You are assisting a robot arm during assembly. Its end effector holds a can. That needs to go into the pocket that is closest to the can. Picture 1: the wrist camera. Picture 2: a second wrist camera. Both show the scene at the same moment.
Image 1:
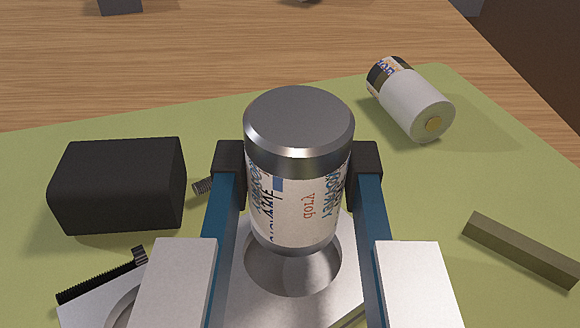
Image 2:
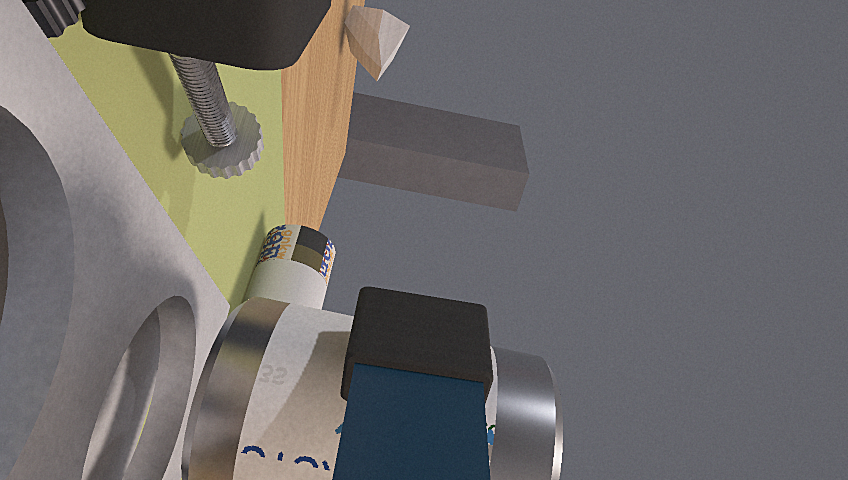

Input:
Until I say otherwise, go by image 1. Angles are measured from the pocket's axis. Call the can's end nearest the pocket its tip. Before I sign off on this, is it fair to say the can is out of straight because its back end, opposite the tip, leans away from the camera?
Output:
No
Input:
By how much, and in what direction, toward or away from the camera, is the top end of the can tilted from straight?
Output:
2° toward the camera
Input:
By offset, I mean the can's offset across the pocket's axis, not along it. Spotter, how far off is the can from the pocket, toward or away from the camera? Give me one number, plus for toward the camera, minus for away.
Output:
-8.6 mm
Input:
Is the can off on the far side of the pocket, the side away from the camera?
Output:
Yes
